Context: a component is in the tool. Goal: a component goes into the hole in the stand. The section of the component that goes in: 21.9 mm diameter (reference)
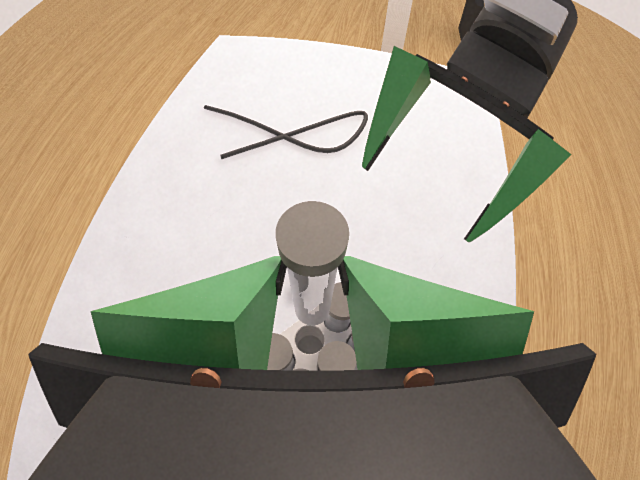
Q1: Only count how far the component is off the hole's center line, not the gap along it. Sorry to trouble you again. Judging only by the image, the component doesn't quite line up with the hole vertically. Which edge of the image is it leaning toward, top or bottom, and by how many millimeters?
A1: Top, 5.2 mm

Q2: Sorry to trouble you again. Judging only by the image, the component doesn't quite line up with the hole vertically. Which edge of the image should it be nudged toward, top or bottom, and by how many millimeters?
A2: Bottom, 5.2 mm

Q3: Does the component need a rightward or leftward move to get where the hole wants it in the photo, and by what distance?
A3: Leftward, 2.2 mm
